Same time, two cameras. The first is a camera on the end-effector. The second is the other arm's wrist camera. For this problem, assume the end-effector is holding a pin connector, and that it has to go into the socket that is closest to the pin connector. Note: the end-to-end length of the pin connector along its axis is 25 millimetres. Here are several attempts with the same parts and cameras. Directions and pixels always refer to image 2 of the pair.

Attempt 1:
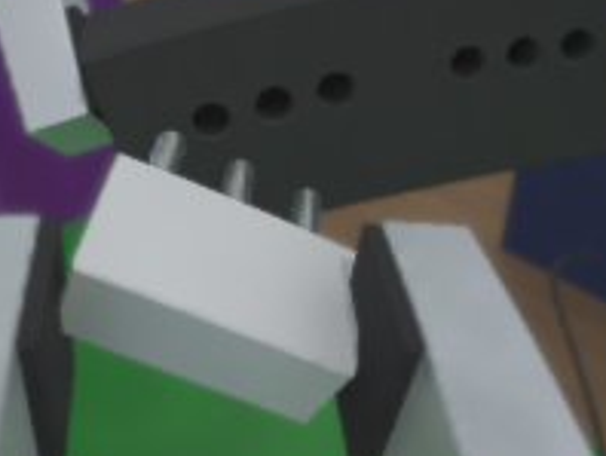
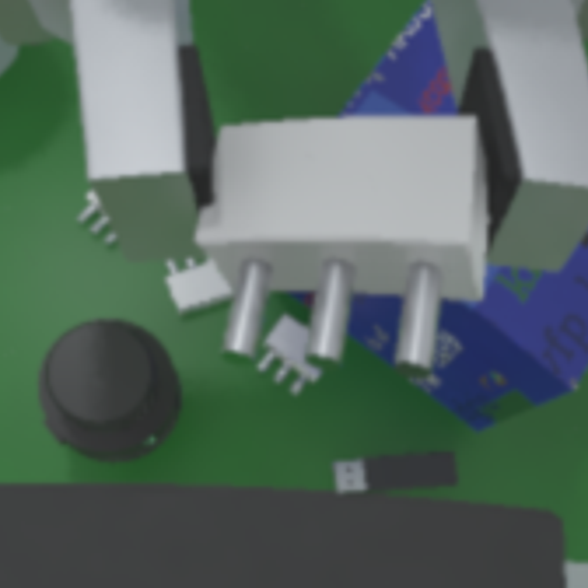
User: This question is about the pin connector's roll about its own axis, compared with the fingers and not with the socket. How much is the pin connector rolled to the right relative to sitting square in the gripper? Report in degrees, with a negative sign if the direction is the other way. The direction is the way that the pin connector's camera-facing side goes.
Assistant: -18

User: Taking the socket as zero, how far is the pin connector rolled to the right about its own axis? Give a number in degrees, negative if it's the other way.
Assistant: -36

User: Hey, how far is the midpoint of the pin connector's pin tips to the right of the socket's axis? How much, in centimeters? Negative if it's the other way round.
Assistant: +0.58

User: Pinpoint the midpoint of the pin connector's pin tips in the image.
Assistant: (322, 362)

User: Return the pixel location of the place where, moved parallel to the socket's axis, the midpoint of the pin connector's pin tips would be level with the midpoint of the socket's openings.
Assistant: (332, 519)

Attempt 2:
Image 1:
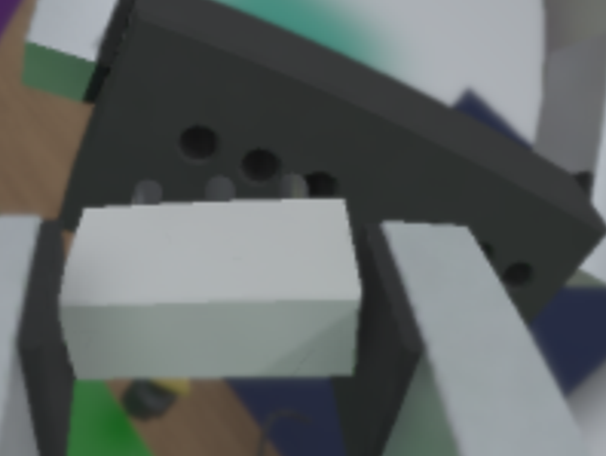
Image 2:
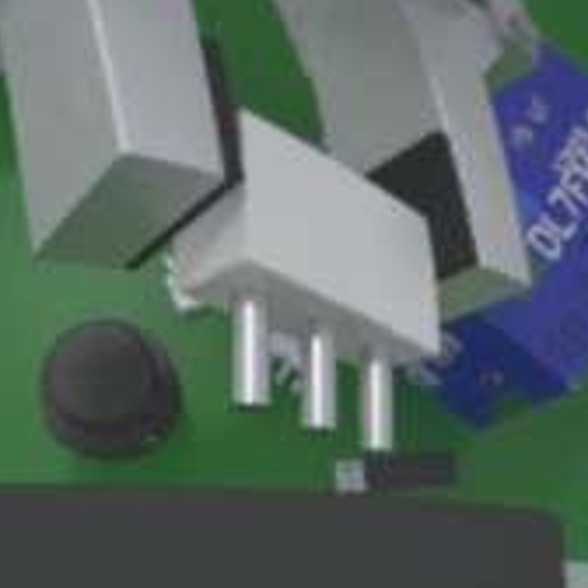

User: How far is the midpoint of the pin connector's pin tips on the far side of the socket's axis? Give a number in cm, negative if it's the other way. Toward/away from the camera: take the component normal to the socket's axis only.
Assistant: +0.20

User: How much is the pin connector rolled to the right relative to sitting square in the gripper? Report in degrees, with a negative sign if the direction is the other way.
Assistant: +8

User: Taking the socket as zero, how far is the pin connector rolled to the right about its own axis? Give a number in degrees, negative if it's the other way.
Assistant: +28

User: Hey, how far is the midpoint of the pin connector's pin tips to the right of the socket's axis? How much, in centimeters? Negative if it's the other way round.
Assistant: +0.50

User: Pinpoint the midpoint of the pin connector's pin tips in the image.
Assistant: (318, 431)

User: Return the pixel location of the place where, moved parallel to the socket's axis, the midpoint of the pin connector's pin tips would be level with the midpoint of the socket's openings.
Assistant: (322, 520)

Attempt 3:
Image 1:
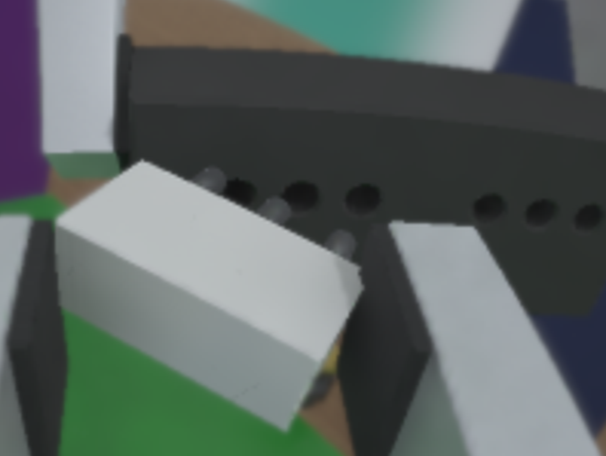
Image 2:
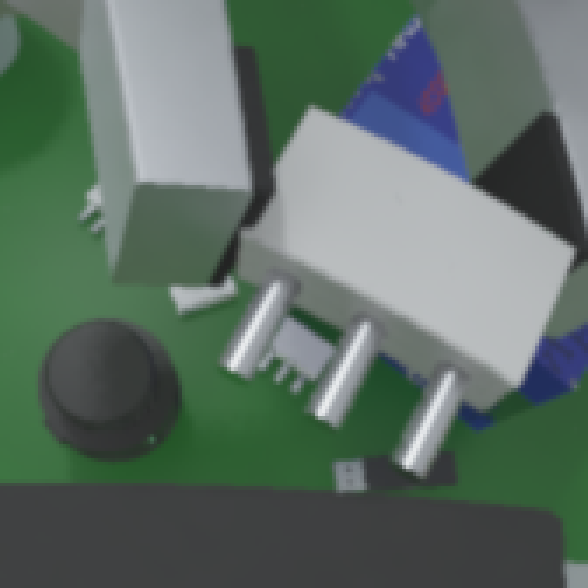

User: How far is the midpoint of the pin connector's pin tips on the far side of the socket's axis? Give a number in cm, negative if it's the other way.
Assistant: -0.18

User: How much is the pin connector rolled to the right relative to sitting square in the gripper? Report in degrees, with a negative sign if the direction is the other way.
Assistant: -13

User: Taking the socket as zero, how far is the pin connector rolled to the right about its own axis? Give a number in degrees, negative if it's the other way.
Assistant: -11

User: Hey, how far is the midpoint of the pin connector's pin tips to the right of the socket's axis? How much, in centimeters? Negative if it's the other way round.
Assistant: +0.51

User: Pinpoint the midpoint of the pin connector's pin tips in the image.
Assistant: (320, 422)

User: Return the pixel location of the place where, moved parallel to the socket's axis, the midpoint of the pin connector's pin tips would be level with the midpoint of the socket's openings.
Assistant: (325, 513)

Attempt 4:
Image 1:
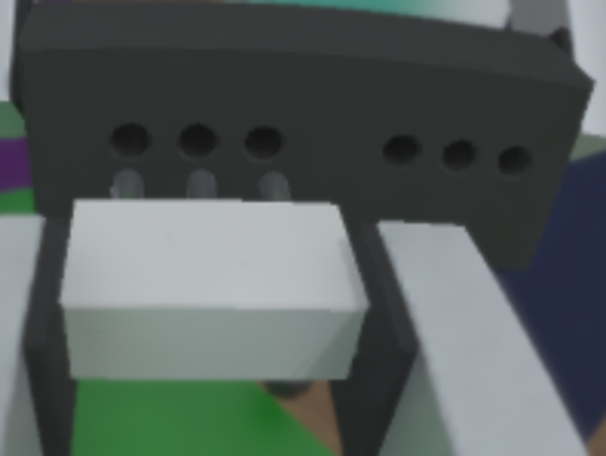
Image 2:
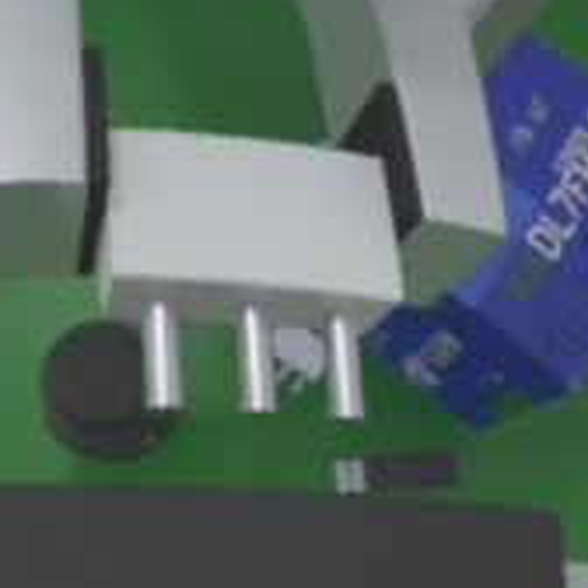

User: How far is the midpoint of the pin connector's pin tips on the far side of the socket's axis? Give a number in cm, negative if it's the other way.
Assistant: 0.00

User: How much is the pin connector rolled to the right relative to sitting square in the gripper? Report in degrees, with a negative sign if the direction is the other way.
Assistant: 0

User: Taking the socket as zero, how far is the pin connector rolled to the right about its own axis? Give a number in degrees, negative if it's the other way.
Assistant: 0

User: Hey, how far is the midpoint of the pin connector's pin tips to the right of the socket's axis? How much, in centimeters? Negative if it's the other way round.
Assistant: 0.00

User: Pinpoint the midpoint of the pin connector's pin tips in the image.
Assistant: (258, 414)

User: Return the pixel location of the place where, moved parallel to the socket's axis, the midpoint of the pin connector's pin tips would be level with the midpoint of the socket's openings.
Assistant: (263, 517)
